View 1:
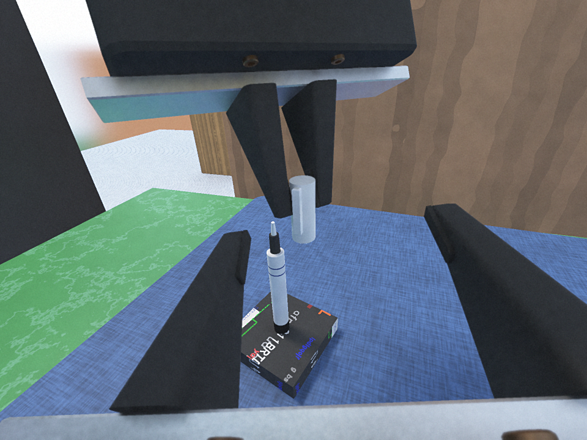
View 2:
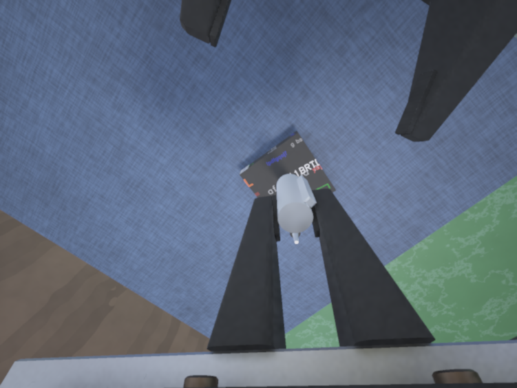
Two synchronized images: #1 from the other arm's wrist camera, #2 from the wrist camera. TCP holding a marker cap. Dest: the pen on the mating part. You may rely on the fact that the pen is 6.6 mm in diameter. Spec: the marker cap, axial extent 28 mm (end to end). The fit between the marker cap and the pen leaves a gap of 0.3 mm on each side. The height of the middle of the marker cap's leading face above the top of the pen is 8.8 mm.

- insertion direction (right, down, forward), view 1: [0.04, 0.87, 0.49]
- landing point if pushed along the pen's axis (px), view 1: (304, 252)

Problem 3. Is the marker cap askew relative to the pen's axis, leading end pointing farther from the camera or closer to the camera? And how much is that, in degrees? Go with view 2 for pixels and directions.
0.0 degrees
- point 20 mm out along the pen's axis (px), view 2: (300, 269)
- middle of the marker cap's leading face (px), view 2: (289, 185)
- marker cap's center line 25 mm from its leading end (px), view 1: (302, 187)
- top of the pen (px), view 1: (272, 222)
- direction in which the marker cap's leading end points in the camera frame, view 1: [0.04, 0.87, 0.50]
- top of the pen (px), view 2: (296, 242)
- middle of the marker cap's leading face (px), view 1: (303, 237)
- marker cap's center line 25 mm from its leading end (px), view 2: (294, 213)

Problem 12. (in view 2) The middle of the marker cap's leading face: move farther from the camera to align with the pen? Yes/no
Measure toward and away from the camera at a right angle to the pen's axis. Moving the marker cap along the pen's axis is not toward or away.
yes
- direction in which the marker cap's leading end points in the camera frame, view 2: [0.06, -0.38, 0.92]
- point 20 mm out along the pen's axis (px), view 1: (270, 190)
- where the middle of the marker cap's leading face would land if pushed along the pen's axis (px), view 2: (288, 178)

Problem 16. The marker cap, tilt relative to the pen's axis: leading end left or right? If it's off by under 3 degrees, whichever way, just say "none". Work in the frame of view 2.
none
